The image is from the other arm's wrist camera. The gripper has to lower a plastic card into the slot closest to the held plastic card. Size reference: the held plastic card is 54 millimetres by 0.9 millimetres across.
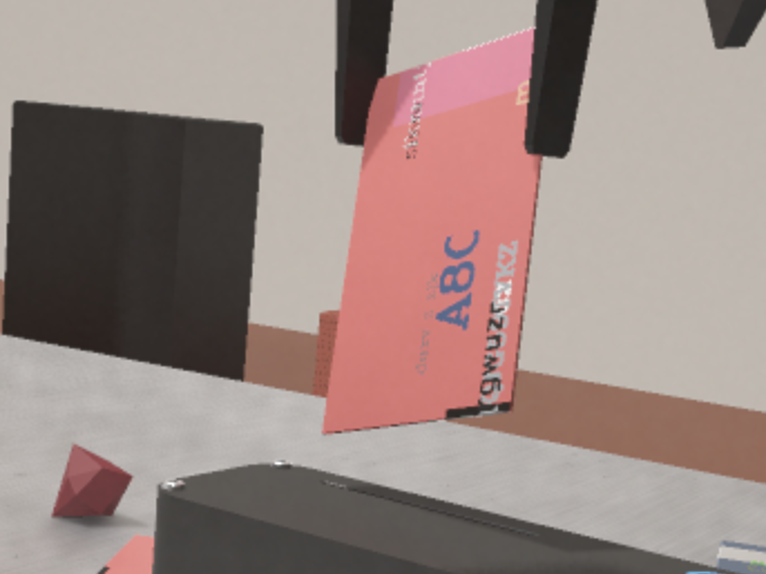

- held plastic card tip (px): (411, 424)
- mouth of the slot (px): (424, 507)
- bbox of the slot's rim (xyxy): [323, 481, 534, 535]
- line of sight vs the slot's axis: 77°
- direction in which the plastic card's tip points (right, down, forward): [-0.13, 0.96, -0.24]
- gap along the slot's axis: 0.0185 m
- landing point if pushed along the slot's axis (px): (403, 509)
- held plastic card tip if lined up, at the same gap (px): (433, 422)

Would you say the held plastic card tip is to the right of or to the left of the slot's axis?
left

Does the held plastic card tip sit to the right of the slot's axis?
no

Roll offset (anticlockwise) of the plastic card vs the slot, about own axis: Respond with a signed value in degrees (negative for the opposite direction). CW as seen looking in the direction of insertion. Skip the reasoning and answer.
-12

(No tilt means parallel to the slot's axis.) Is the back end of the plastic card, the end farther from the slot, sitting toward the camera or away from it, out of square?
Away from it

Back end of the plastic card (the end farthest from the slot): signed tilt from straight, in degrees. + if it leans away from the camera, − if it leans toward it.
25°
